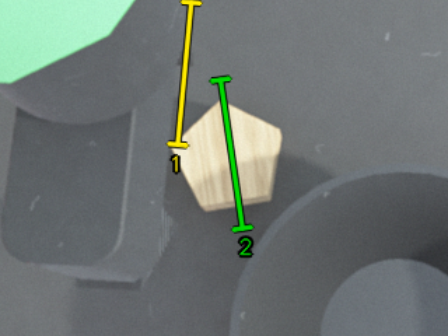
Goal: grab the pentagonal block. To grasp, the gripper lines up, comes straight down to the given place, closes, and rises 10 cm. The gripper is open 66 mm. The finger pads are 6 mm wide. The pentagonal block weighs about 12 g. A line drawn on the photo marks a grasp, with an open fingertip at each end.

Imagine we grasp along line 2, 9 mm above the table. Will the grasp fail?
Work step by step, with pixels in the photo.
Open fingertips: (220, 79) and (242, 228)
Way in: clear.
The fingers overlap it by 5 mm from their tips.
Width at the pads: 43 mm
Once gripped, the pads press on it head-on.
Weight: about 12 g
Center of mass: (229, 158), 2 mm horizontally from the middle of where it's gripped
The pads can hold that.
Answer: No
